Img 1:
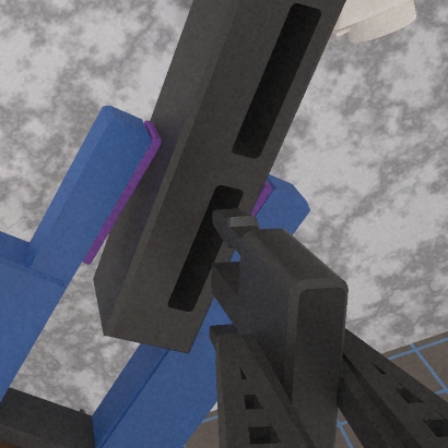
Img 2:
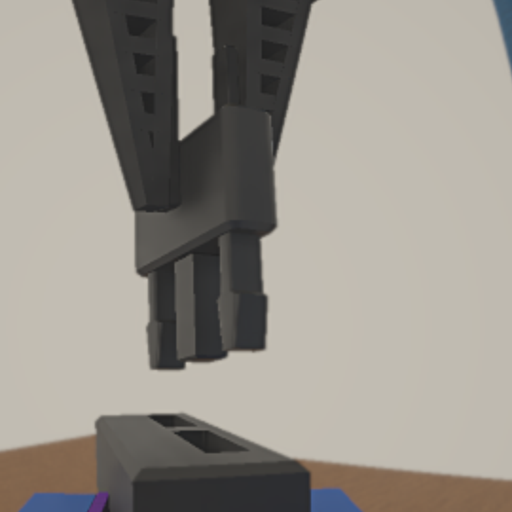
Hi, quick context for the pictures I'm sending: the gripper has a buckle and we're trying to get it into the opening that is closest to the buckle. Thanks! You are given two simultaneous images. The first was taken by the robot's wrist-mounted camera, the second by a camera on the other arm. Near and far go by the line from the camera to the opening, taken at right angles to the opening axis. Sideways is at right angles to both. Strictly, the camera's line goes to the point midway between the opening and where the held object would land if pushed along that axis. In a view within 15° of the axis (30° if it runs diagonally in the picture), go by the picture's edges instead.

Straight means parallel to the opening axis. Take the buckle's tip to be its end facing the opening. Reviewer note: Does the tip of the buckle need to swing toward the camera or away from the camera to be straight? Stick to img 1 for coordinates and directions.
The tip needs to swing 4° toward the camera.
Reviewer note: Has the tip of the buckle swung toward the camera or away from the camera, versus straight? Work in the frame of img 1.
The tip has swung 4° away from the camera.
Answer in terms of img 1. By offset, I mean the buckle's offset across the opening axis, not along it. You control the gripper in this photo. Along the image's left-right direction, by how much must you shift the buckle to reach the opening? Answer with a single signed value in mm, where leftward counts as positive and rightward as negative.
+2 mm
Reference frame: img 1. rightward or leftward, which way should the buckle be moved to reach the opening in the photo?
leftward
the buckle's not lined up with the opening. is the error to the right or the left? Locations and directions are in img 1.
to the right
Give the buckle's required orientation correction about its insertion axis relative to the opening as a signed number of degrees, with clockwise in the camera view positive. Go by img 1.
17°
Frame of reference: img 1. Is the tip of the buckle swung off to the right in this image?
No.
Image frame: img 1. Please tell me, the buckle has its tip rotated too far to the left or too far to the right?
Too far to the left.
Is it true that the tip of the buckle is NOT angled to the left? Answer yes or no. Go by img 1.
no
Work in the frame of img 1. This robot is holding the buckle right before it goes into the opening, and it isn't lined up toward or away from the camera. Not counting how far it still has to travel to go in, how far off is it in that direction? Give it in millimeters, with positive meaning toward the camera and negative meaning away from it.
+1 mm
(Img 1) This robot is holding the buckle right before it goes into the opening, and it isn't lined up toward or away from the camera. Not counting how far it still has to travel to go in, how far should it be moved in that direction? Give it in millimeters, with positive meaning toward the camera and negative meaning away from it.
-1 mm
